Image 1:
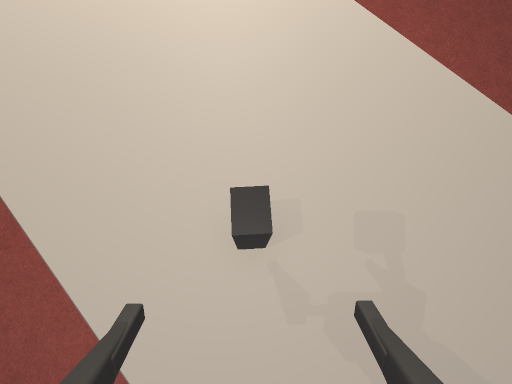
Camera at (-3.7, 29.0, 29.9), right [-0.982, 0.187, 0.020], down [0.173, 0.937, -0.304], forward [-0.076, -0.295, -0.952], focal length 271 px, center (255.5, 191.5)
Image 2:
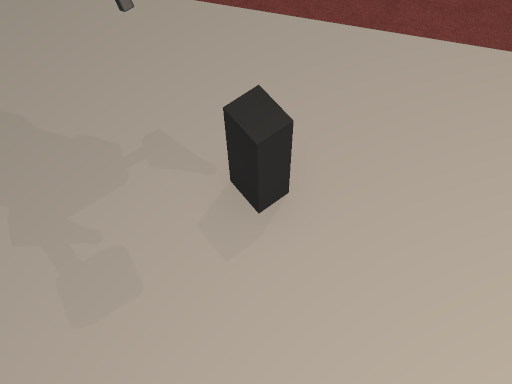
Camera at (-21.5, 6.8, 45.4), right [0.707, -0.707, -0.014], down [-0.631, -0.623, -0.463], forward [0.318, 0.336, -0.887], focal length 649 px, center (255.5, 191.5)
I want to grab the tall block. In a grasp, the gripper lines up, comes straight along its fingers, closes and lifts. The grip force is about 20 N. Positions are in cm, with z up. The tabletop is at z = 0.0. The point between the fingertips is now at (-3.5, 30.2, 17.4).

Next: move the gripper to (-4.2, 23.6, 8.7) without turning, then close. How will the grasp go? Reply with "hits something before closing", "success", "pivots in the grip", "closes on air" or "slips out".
success

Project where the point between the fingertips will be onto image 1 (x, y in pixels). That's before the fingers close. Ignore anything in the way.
(244, 208)

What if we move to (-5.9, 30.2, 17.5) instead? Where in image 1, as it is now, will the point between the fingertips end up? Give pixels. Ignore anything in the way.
(307, 298)

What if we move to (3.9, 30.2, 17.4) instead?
(70, 347)

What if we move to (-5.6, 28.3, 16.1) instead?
(285, 256)
